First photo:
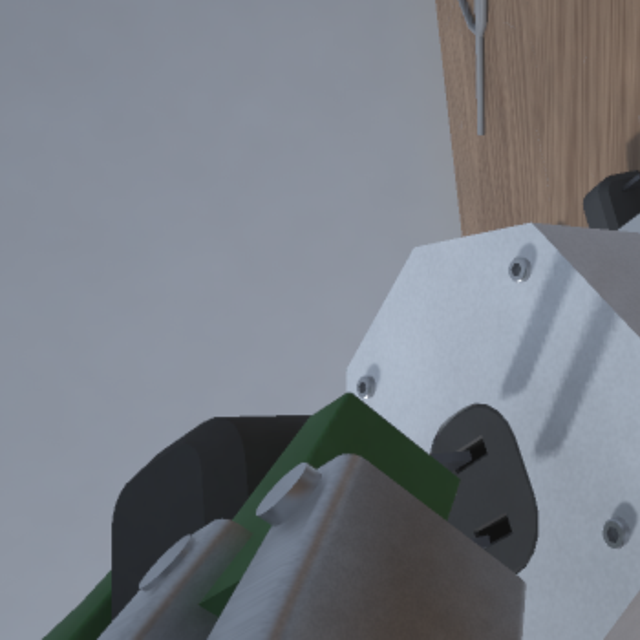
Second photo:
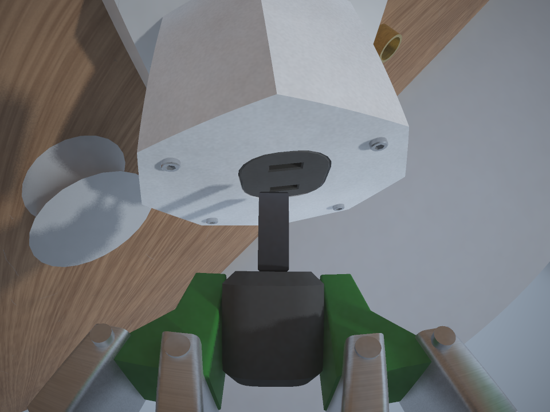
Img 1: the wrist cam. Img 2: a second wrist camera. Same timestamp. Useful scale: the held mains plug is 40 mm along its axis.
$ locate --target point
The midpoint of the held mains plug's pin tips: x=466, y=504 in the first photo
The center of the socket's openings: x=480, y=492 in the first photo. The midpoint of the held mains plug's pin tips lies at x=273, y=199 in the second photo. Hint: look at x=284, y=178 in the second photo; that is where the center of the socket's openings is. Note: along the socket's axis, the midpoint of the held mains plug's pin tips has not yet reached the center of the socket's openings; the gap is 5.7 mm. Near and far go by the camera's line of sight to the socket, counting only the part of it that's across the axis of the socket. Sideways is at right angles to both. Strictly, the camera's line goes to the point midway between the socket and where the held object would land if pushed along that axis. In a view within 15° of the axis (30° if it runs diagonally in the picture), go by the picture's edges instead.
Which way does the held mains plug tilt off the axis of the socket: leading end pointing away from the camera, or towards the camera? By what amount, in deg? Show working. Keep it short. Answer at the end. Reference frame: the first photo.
Leading end at x=466, y=504
30 mm back along its center line: x=263, y=540
If it were straight, that would be at x=248, y=579
The difference has a component of 15.3 px towards the camera
At about 4.94 px/mm, that's 15.3 / 4.94 = 3.1 mm
Its rear end leans asin(3.1 / 30) = 6° that way, so its leading end points away from the camera
Final answer: away, 6°
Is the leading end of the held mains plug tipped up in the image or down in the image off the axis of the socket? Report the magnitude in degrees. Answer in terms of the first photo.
down, 7°
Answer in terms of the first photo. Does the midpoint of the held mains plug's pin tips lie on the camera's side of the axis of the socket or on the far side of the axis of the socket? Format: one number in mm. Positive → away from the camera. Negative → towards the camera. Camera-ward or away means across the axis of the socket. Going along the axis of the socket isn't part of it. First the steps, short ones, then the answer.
The first photo: leading end at x=466, y=504, socket at x=480, y=492
The second photo: leading end at x=273, y=199, socket at x=284, y=178
Let g be the gap along the axis, d the offset away from the first photo's camera, and s the offset downward in the first photo
s ≈ 1.0 mm
In the first photo it looks 2.2 mm out along the axis: 0.77 g + 0.63 d = 2.2
In the second photo it looks -3.2 mm across the axis (right is positive): 0.97 d + 0.24 s = -3.2
Solving: g = 5.8 mm, d = -3.5 mm
Final answer: -3.5
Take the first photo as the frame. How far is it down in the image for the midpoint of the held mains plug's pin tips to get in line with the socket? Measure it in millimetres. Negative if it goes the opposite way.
-1.0
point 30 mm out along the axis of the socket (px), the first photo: x=283, y=557
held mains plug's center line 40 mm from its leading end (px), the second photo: x=272, y=369
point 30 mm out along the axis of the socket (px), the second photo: x=300, y=302
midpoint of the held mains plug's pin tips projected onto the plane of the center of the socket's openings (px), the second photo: x=271, y=177
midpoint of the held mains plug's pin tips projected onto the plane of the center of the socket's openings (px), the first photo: x=496, y=494
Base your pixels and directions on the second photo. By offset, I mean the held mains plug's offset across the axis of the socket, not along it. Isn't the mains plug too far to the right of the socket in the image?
No
